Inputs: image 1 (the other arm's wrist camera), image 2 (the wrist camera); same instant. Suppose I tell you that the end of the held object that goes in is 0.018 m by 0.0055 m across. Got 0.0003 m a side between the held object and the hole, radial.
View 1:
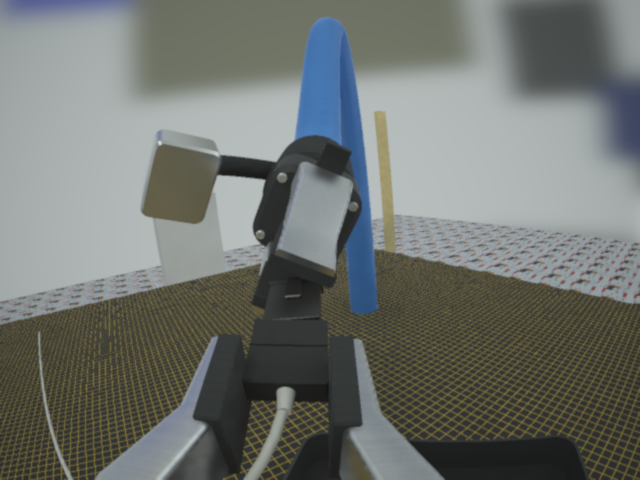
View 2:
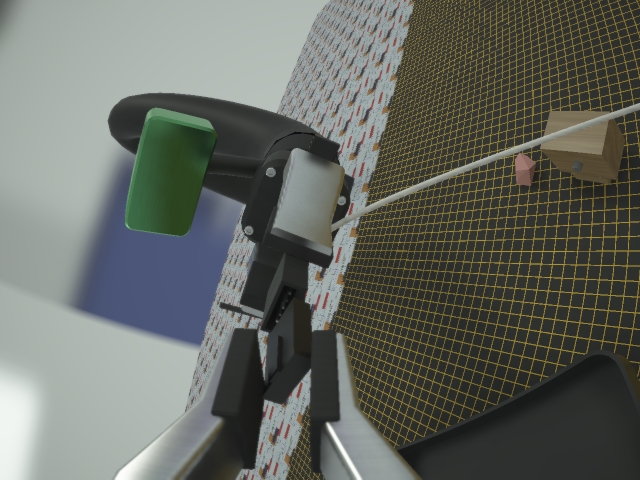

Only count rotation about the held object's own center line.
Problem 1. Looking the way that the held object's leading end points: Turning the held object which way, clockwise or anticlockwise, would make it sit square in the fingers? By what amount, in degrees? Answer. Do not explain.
29° anticlockwise
